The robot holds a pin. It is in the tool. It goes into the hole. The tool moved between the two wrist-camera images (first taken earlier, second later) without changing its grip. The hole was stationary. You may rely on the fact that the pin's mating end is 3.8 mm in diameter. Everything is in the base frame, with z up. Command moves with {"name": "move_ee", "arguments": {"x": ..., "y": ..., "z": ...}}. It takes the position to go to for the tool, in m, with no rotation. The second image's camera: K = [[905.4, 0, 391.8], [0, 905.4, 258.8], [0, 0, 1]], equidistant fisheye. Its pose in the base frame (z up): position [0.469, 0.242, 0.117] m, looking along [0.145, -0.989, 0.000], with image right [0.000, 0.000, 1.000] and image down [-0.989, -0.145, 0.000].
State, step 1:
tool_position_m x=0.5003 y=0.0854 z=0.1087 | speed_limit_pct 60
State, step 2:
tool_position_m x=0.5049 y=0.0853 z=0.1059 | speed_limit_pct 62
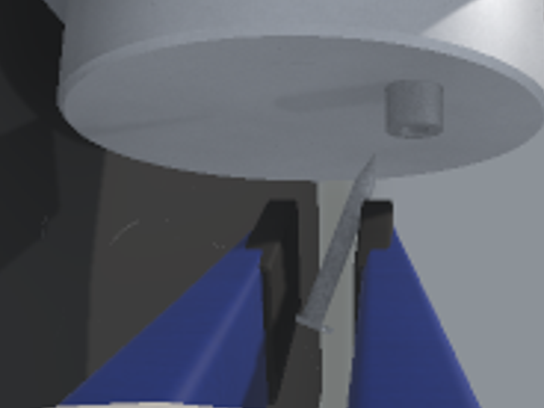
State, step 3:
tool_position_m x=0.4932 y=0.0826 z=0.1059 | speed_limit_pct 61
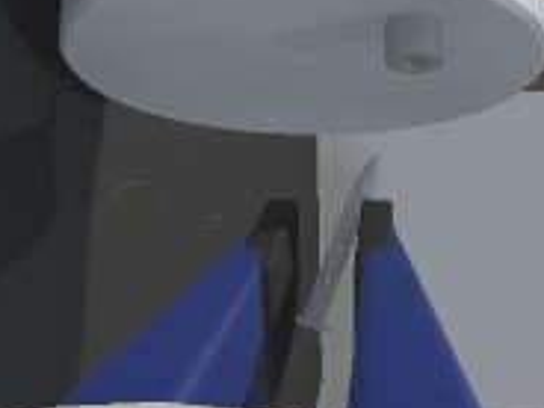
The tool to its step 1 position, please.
{"name": "move_ee", "arguments": {"x": 0.5003, "y": 0.0854, "z": 0.1087}}
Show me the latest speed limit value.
61%
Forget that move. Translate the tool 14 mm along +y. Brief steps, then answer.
Now at x=0.4932 y=0.0826 z=0.1059
Move by x=0.0000 y=0.0140 z=0.0000
x: 0.4932 + 0.0000 = 0.4932
y: 0.0826 + 0.0140 = 0.0966
z: 0.1059 + 0.0000 = 0.1059
Final answer: {"name": "move_ee", "arguments": {"x": 0.4932, "y": 0.0966, "z": 0.1059}}
